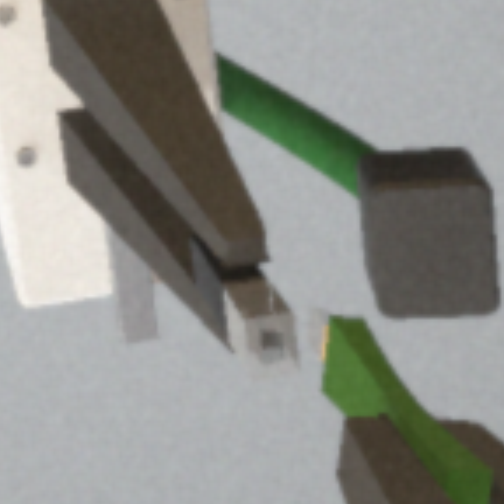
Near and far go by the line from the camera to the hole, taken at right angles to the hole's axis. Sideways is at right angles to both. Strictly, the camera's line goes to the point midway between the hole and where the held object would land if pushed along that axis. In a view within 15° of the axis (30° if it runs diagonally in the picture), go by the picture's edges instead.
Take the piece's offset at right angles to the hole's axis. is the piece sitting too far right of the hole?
yes
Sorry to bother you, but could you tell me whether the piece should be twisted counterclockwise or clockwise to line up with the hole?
Counterclockwise
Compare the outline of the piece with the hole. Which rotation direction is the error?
Clockwise
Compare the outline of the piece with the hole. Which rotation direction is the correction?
Counterclockwise
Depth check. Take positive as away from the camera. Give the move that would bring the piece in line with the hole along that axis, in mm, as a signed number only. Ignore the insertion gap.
+1
